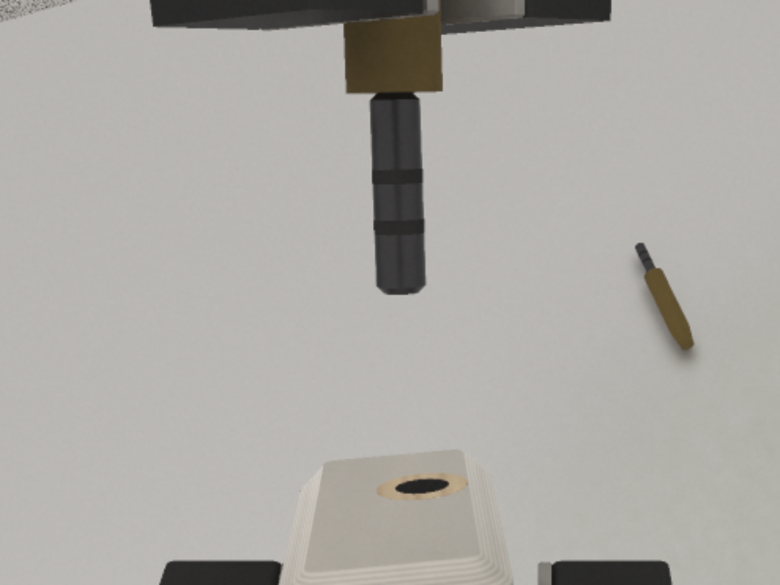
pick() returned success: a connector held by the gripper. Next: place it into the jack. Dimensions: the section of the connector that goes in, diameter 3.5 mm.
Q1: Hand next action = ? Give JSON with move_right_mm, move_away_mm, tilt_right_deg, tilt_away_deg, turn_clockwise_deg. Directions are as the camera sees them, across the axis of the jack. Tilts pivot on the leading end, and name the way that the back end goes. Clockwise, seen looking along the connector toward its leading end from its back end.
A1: {"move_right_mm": 0.4, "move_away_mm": 7.9, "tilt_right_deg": -3, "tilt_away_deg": -2, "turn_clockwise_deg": 0}
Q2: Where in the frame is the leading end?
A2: (401, 292)
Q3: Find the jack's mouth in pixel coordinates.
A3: (422, 486)
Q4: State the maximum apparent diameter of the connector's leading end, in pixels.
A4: 35 px
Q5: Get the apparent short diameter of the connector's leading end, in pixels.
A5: 4 px
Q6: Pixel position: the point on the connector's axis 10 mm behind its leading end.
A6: (396, 150)
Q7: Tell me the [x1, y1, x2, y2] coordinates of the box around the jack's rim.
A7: [395, 478, 449, 494]
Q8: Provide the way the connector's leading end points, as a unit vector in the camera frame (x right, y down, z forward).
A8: [0.02, 0.99, 0.10]
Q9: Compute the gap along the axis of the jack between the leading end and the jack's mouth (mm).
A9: 16 mm
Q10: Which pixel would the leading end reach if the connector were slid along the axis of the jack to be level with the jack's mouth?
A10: (419, 517)
